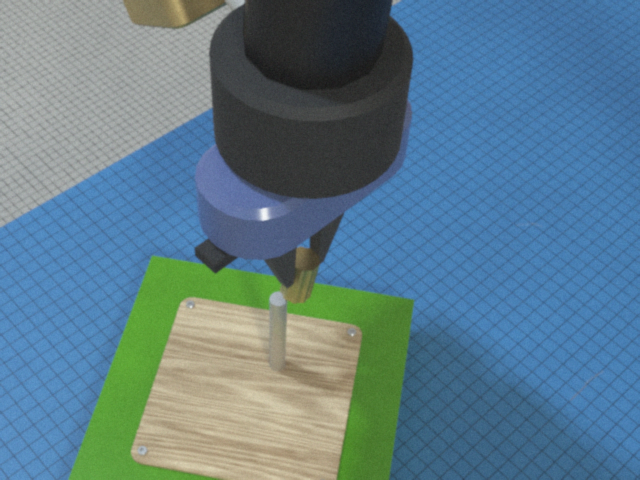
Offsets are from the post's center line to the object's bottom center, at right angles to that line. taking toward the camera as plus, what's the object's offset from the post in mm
-3 mm
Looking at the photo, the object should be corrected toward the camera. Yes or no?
Yes
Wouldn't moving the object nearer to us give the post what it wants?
Yes
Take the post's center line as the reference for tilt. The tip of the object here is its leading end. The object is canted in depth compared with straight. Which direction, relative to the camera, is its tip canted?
Toward the camera
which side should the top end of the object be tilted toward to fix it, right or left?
left
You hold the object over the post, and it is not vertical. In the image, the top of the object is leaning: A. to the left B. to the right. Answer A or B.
B
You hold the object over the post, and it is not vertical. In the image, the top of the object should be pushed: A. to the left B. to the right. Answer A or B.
A
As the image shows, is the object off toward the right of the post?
Yes
